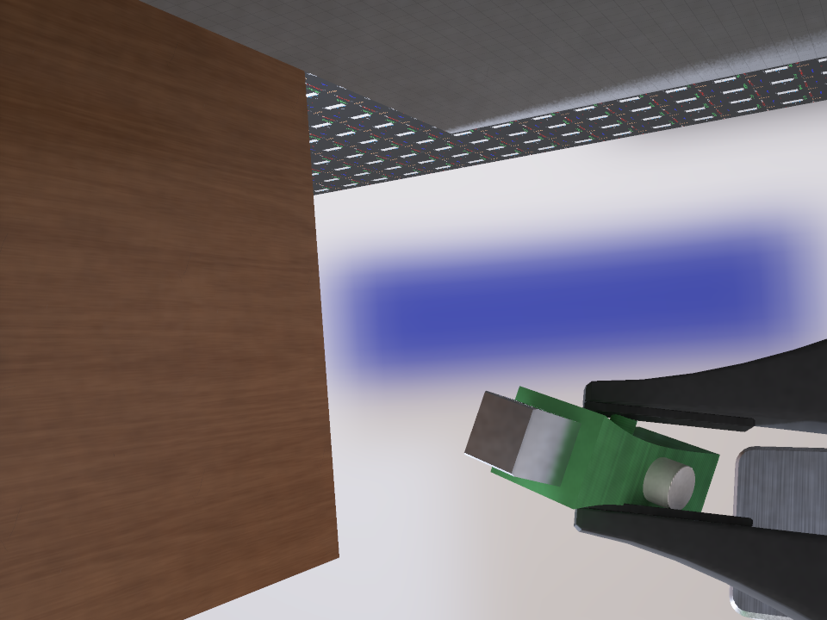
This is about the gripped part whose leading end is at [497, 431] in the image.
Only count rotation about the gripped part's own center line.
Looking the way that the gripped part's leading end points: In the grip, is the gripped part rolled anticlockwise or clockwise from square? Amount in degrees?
18° anticlockwise

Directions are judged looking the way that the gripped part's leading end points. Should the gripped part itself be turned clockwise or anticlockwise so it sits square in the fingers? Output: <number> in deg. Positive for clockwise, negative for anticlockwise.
18
